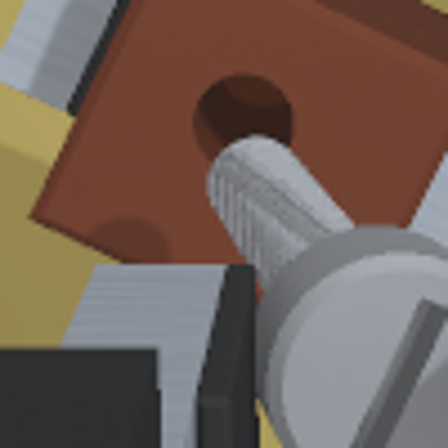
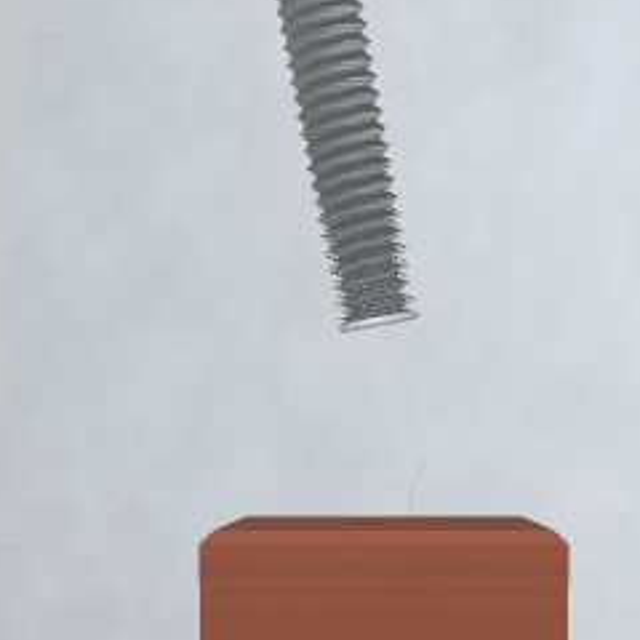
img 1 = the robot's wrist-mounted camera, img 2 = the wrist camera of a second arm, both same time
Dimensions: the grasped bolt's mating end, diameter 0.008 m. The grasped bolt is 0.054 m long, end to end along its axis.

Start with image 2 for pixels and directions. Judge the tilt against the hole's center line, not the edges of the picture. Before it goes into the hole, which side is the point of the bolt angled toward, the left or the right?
It's angled toward the right.
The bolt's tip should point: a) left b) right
a
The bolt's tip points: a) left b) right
b
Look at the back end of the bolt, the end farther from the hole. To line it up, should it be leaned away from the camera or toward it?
Away
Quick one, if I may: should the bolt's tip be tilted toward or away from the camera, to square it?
Toward
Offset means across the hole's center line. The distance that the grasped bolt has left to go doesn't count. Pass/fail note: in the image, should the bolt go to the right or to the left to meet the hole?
To the right
